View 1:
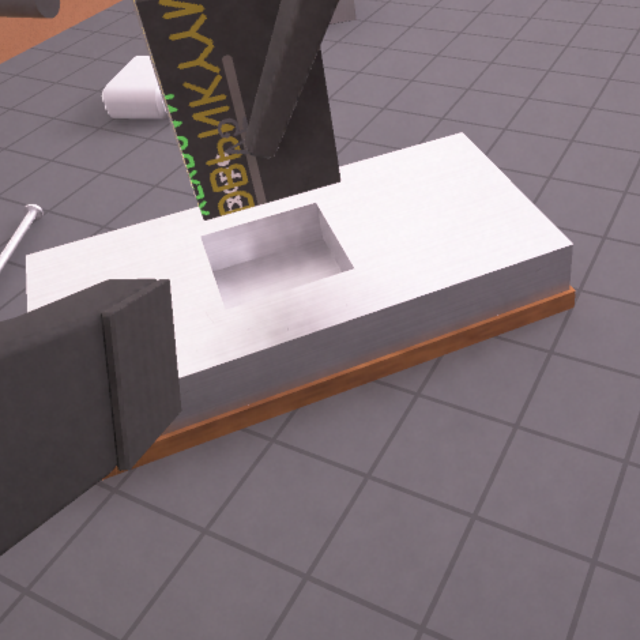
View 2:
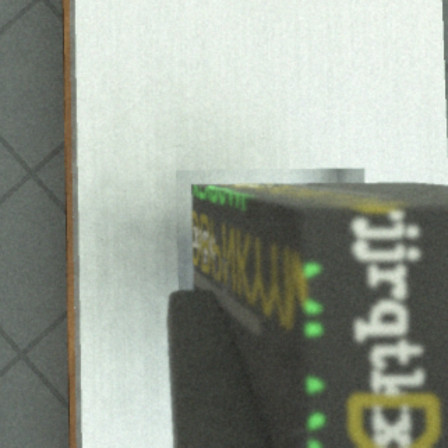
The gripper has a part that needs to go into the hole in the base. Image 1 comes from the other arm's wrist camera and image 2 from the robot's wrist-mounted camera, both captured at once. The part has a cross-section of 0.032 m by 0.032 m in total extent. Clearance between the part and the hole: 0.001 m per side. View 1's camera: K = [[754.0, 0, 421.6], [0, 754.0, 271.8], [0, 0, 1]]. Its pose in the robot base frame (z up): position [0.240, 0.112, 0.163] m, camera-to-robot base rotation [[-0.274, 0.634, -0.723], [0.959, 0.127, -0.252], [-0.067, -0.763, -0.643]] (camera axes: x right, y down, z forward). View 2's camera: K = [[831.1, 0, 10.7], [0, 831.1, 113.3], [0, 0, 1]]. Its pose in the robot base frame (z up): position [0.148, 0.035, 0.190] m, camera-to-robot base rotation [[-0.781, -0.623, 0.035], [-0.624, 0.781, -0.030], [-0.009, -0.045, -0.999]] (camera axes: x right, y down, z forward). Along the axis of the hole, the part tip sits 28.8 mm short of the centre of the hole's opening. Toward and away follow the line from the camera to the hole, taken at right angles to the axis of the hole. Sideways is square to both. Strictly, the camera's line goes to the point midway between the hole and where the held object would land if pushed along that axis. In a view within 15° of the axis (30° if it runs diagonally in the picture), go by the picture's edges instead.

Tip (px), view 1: (257, 167)
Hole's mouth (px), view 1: (274, 251)
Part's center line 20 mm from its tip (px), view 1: (239, 92)
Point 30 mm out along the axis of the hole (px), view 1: (250, 155)
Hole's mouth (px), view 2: (272, 263)
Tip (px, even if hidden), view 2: (304, 293)
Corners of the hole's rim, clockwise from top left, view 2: (175, 170), (364, 167), (370, 358), (179, 360)
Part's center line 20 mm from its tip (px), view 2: (358, 322)
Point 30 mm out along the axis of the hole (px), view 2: (336, 292)
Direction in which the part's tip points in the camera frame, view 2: [0.03, 0.04, 1.00]
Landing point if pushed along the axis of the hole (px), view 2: (249, 266)
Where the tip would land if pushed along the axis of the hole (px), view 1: (280, 260)
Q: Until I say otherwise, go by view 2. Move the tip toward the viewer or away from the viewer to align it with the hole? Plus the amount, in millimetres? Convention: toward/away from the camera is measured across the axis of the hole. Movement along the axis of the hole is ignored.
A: 3.7 mm away
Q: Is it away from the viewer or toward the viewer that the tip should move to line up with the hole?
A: Away
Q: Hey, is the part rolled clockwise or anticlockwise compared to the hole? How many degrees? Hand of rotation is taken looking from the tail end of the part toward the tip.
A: 0°
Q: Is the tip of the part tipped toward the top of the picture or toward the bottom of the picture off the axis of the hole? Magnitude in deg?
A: 1° up
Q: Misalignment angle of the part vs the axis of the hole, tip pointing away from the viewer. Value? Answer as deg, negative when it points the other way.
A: 1
